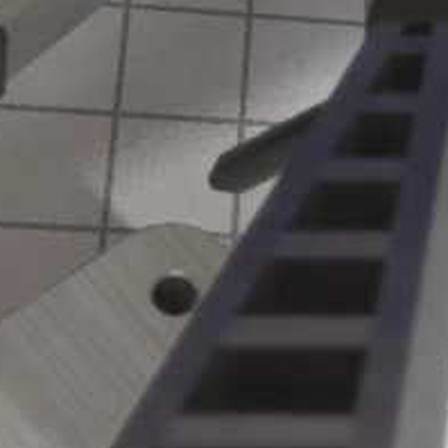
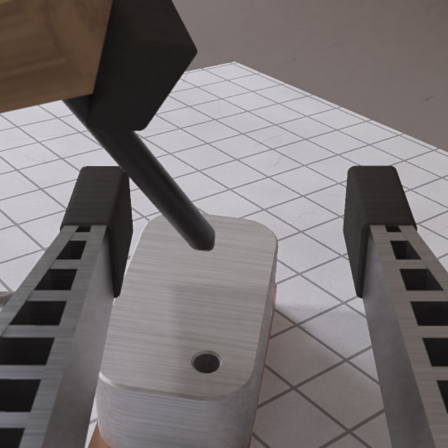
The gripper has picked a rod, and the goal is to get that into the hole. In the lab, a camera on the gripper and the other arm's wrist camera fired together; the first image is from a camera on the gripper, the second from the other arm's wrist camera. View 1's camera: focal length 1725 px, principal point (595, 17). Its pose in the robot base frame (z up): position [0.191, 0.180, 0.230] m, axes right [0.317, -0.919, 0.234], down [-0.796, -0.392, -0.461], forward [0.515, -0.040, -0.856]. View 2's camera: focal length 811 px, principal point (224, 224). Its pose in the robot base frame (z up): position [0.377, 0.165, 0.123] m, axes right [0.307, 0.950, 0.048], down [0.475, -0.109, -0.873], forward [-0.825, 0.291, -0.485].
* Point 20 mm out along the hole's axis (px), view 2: (208, 284)
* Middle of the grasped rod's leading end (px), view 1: (215, 181)
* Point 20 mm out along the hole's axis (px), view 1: (199, 222)
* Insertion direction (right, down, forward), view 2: [-0.03, 0.80, 0.60]
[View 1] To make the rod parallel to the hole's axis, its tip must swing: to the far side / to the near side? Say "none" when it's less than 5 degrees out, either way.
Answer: Far side
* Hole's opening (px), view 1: (175, 293)
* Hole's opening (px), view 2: (206, 361)
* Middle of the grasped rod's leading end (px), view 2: (208, 245)
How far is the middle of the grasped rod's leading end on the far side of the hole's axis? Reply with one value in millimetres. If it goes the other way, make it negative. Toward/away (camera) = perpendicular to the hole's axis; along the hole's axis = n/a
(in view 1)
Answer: 1
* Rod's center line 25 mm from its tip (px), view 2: (142, 166)
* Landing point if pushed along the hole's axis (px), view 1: (178, 290)
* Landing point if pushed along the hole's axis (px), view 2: (206, 363)
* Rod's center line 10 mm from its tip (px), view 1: (277, 150)
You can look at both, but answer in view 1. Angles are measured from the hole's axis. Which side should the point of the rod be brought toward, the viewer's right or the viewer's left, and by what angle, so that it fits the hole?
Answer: The viewer's right, 31°
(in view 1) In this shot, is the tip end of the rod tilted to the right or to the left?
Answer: It's tilted to the left.
